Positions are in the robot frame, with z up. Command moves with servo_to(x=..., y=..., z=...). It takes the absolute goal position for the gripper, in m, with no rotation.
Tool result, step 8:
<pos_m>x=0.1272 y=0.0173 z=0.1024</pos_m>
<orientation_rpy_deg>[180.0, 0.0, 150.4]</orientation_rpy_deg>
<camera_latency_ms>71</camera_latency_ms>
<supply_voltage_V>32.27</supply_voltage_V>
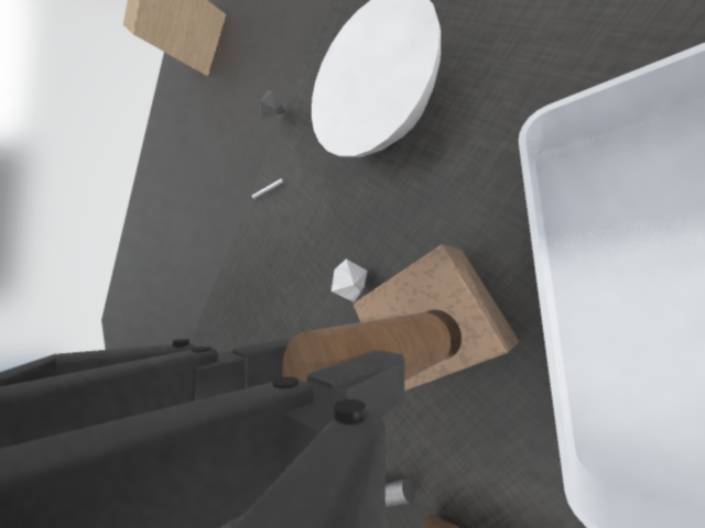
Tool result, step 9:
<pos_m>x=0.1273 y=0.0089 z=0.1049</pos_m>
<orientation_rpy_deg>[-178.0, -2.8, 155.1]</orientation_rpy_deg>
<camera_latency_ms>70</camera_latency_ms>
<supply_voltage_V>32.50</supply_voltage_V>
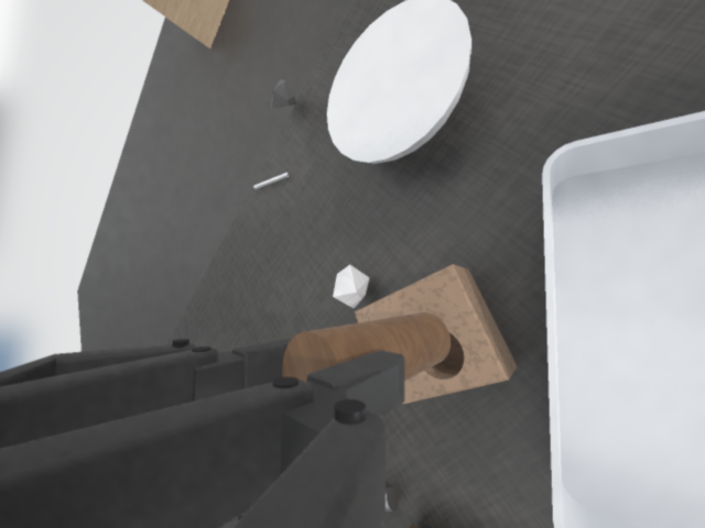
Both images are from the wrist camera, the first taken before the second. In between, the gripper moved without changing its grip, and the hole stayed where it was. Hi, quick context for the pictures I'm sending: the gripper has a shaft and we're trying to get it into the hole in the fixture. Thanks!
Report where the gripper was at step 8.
x=0.1272 y=0.0173 z=0.1024
